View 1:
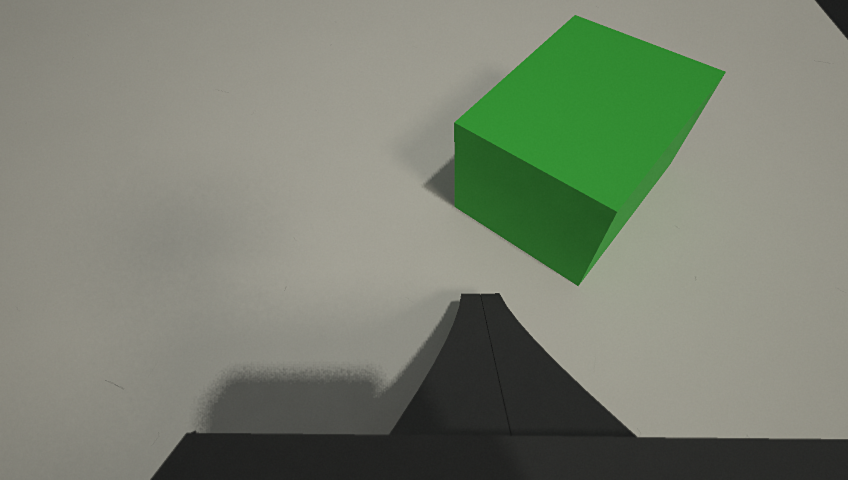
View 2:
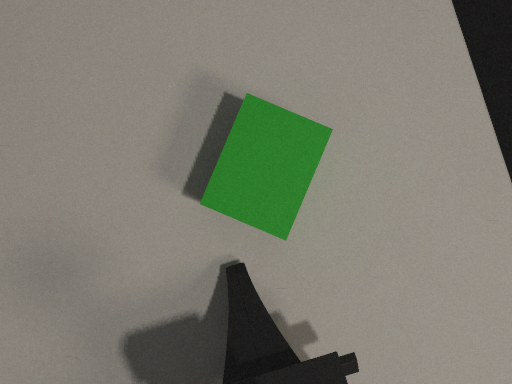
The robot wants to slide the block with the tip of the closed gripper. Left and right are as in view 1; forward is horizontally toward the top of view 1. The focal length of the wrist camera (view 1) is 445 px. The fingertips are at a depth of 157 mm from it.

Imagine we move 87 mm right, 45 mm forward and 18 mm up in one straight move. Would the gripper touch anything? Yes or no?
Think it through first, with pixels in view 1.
Path of the gripper's tip: [480, 301] to [713, 161]
Height above the table: 8 mm to 26 mm
After 30 mm, a finger hits the block at [571, 250].
Answer: Yes
